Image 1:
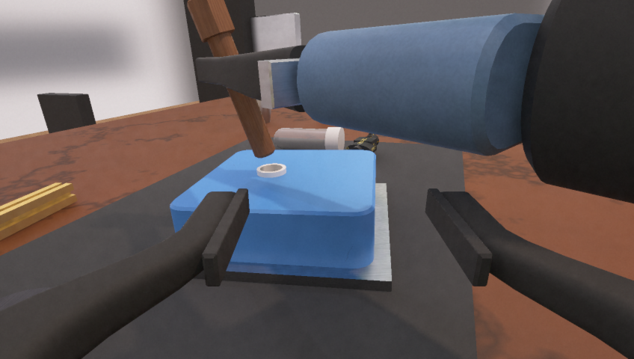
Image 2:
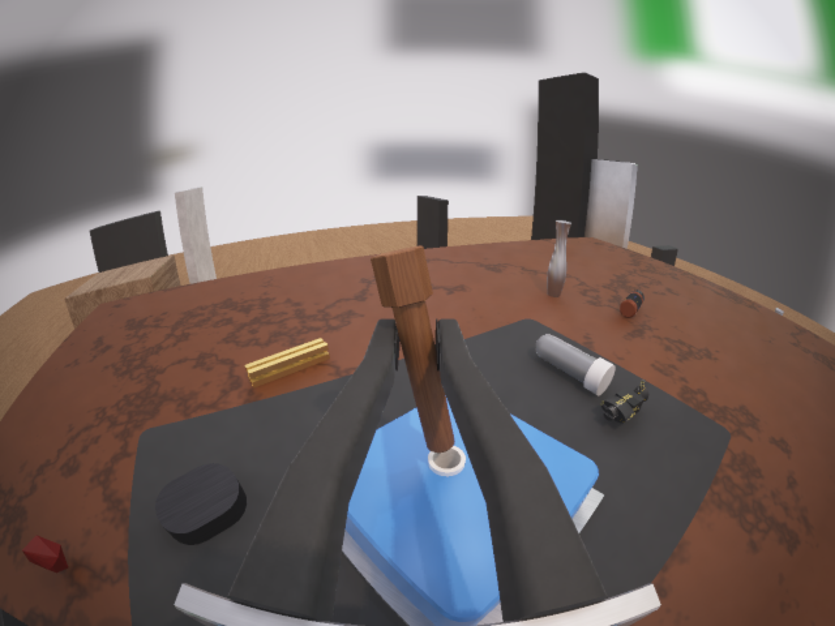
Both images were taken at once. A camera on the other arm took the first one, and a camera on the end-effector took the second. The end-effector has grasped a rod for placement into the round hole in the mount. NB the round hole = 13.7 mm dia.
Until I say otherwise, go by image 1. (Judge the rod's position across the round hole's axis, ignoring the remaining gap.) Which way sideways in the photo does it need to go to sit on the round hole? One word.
right

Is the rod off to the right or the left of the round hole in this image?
The left

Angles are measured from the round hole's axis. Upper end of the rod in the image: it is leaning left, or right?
left

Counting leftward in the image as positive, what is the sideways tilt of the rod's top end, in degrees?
16°

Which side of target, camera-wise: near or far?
Near.

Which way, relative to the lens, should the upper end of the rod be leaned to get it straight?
Toward the lens
